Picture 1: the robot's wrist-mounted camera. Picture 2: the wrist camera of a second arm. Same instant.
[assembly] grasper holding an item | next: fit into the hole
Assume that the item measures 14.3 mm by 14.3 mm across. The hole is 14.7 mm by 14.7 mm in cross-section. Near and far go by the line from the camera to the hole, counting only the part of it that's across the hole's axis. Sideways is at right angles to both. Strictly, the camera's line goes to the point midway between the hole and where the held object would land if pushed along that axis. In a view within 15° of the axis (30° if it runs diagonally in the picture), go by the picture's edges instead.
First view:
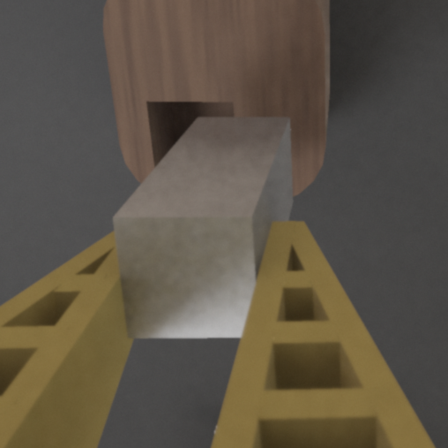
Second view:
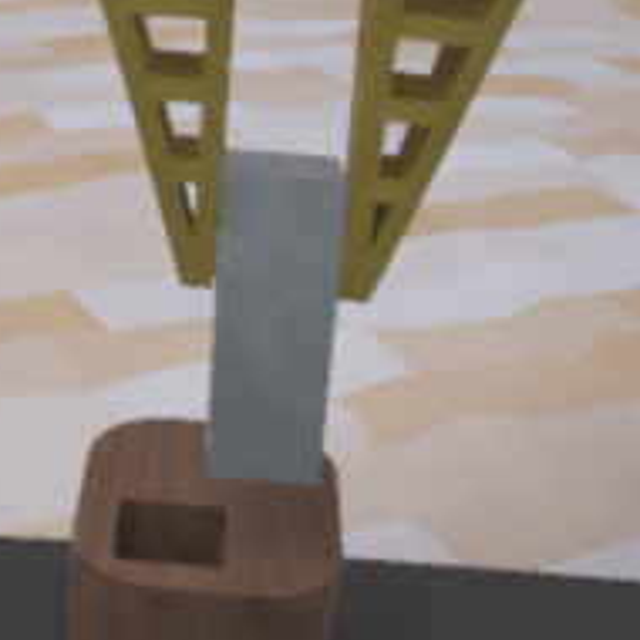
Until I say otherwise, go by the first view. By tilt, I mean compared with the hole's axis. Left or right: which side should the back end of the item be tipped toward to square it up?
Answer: Right

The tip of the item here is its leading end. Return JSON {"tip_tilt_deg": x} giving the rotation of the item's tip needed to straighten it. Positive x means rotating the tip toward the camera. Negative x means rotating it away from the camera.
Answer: {"tip_tilt_deg": 6}

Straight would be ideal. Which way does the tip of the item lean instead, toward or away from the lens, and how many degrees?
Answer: Away from the lens, 6°

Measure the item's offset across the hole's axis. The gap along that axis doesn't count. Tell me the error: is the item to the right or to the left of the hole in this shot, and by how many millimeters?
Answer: To the right, 9 millimeters

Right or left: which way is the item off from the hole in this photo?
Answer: It's off to the right.

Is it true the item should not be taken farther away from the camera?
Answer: No

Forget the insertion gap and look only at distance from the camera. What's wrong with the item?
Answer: Too close to the camera.
